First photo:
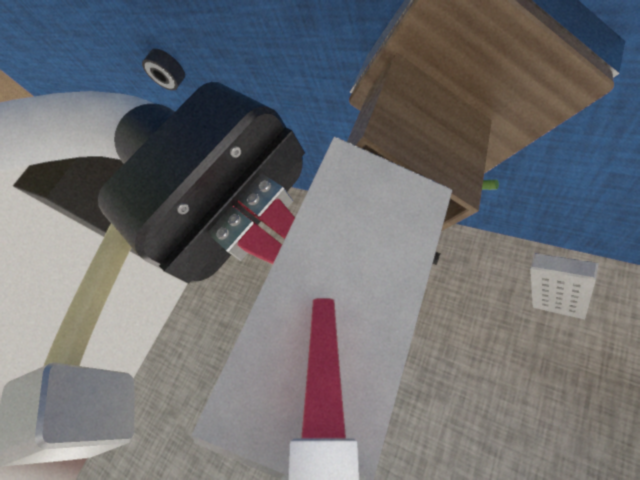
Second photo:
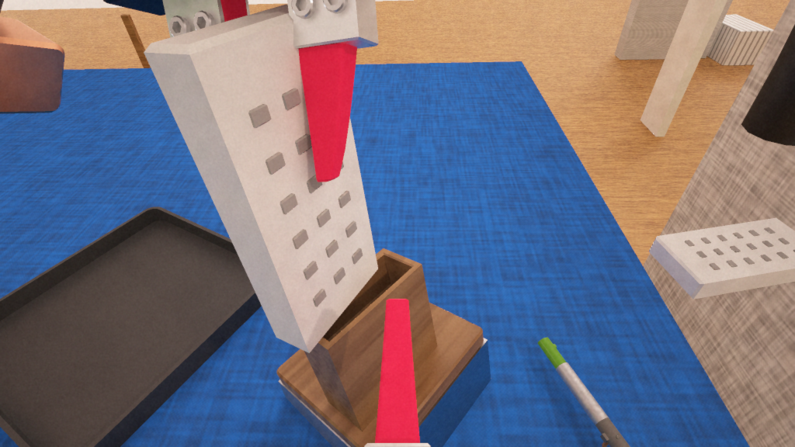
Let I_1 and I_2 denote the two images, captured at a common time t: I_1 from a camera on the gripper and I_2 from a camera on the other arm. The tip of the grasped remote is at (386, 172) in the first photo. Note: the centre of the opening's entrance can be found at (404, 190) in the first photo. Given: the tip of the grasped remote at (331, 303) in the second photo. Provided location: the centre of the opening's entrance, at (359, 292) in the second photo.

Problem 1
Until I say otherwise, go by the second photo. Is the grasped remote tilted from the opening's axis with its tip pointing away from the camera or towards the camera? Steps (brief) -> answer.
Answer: If it were straight, the grasped remote would be seen about 49° from end-on
It's seen about 44° from end-on
Its back end leans 49 - 44 = 5° towards the camera, so its tip points away from the camera
Final answer: Away
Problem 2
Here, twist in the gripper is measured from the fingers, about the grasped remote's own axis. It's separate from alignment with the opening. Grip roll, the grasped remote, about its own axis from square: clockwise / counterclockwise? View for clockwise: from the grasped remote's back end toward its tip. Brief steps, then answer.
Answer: Across its tip, its midline runs from (296, 344) to (361, 268)
Square in the fingers, that would run from (307, 348) to (351, 266)
So it's rolled about 13° clockwise
Final answer: Clockwise
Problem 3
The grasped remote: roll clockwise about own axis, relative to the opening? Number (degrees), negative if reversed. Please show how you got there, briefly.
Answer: Across its tip, its midline runs from (296, 344) to (361, 268)
Matched to the opening, that would run from (288, 339) to (369, 271)
So it's rolled about 12° counterclockwise
Final answer: -12
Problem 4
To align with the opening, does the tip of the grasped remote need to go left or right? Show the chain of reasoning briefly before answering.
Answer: Tip at (331, 303), opening at (359, 292)
Gap along the axis ≈ 1.0 mm
Pushed straight in, it lands at (332, 304)
Its miss has a component of 29.5 px left
Scale that way ≈ 2.72 px/mm
Offset = 29.5 / 2.72 = 10.8 mm
Final answer: Right
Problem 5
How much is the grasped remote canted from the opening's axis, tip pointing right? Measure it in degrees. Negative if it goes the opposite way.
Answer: -3
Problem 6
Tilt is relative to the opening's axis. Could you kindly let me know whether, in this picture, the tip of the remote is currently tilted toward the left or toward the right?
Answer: The tip is tilted toward the left.
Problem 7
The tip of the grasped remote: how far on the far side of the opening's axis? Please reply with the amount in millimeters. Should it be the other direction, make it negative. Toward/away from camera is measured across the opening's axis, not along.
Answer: -1.5
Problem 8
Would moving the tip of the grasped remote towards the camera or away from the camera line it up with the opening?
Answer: Away
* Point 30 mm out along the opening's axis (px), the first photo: (384, 258)
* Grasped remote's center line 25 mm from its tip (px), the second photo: (316, 252)
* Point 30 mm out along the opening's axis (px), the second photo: (338, 227)
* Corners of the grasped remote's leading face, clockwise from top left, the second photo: (349, 264), (373, 272), (309, 350), (283, 338)
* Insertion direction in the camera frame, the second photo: [0.18, 0.82, 0.54]
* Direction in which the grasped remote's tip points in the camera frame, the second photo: [0.11, 0.79, 0.60]
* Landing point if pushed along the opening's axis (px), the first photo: (387, 170)
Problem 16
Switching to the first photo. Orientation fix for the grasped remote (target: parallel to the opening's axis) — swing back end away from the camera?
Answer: No
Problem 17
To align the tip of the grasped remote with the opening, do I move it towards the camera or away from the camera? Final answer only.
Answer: Away
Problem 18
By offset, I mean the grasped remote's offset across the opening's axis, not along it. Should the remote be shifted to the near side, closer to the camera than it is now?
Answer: No
